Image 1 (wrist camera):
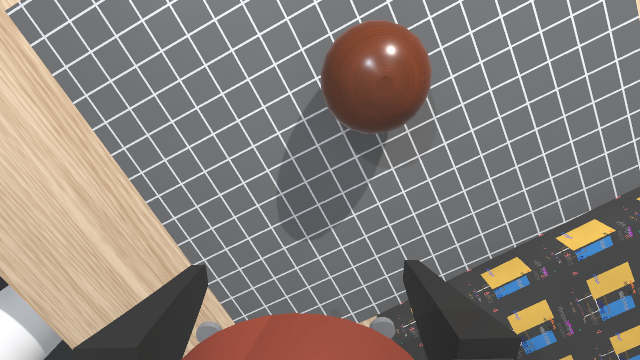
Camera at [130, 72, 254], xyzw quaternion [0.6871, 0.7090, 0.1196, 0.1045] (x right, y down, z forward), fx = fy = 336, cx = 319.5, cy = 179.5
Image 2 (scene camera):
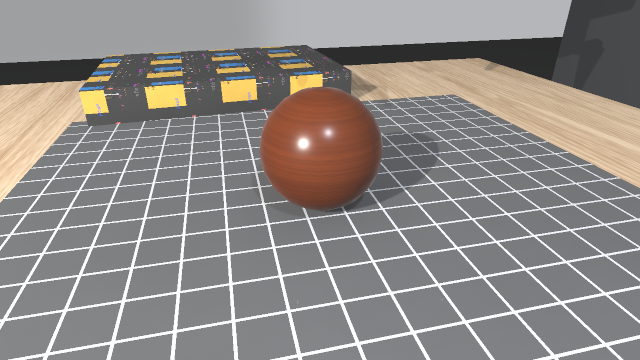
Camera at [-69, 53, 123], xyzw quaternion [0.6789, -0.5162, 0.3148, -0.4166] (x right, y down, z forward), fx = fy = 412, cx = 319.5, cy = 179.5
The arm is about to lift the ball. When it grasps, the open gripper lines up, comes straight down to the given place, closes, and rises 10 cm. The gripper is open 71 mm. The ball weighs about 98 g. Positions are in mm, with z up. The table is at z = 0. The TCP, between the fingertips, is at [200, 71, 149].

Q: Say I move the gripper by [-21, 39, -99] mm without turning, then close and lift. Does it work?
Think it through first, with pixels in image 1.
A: Open fingertips: [315, 154] and [428, 152]
Their height above the table: 50 mm
Way in: clear.
Between the pads: nothing. They close 10 mm to the side of it.
Answer: No
